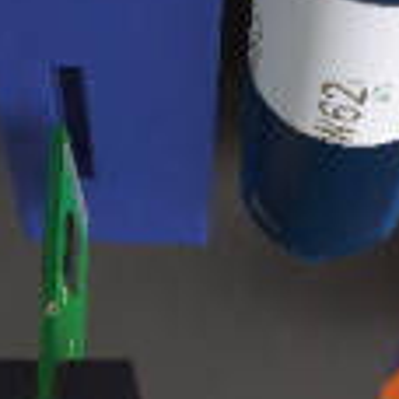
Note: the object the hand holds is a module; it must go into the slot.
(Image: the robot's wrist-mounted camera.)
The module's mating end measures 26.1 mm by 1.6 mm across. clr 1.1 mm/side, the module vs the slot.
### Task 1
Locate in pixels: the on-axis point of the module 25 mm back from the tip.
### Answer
(63, 350)

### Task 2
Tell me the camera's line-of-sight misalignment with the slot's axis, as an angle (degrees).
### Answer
60 degrees

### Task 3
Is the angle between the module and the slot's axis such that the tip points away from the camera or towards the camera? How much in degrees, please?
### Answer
0 degrees

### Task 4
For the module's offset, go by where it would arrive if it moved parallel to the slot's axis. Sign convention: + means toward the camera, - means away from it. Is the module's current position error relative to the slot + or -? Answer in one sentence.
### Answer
The error is -.

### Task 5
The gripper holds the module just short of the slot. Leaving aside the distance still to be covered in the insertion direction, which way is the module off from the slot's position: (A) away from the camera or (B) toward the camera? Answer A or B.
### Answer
A

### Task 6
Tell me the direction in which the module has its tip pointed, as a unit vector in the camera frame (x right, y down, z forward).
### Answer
[-0.01, -0.94, 0.33]

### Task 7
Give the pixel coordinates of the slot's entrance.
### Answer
(72, 129)

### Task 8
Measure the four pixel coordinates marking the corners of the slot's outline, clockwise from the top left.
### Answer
(47, 69), (79, 69), (93, 181), (67, 181)

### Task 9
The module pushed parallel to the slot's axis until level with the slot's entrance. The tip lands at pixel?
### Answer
(72, 160)

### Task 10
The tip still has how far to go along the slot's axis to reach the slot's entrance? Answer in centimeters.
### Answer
0.20 cm

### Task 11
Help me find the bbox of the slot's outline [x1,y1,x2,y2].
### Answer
[47, 69, 93, 181]

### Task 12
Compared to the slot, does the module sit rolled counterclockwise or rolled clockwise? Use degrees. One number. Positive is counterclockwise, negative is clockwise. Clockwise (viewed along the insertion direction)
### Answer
3

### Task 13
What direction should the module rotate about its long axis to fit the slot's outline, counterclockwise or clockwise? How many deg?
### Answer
Clockwise, 3 degrees

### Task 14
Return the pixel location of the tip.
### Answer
(71, 173)

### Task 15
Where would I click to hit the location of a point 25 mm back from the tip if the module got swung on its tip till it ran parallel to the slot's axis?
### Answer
(58, 350)

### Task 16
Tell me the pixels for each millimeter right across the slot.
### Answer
7.8

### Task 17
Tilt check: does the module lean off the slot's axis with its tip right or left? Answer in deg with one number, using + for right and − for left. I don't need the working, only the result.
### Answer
-1

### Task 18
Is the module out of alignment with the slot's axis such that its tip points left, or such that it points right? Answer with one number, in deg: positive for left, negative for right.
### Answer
1
